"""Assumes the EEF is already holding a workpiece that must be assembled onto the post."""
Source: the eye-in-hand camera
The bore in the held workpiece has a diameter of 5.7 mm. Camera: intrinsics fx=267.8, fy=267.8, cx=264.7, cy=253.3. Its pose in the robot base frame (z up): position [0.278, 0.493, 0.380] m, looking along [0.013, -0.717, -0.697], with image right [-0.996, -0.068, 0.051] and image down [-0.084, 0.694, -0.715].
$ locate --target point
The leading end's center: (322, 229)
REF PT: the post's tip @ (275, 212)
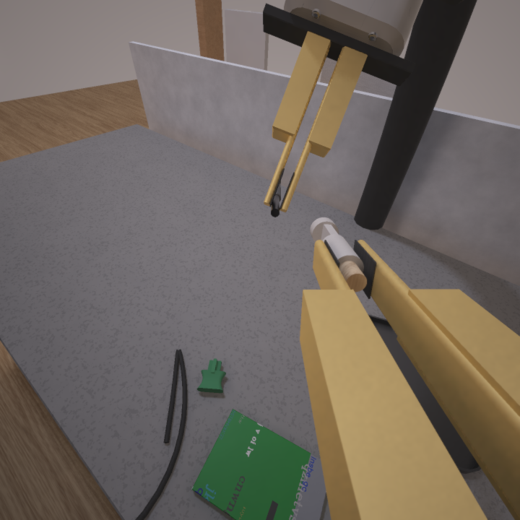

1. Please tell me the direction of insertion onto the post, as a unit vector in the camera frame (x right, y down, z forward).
[0.05, -0.41, 0.91]
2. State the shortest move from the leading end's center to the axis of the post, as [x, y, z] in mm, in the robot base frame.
[27.4, -1.4, 4.1]
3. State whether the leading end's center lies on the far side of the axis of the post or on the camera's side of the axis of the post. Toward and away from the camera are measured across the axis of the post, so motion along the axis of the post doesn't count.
Far side
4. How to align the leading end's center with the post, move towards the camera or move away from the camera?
Towards
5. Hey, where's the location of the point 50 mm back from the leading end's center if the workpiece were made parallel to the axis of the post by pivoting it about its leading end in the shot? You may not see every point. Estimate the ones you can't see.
(340, 270)
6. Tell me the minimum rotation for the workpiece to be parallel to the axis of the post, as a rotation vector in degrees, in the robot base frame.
[-1, 1, -3]
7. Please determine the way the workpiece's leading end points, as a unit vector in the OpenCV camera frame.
[0.00, -0.40, 0.92]
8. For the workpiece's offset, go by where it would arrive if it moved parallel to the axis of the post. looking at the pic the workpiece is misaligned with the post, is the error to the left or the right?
to the right
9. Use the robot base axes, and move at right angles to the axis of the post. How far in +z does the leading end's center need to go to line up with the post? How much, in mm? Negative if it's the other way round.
+4.1
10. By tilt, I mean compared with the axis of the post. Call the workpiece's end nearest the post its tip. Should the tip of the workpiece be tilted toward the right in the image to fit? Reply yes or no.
yes
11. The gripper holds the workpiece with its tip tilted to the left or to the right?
The tip is tilted to the left.
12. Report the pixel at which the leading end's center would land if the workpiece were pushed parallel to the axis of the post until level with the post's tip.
(319, 223)
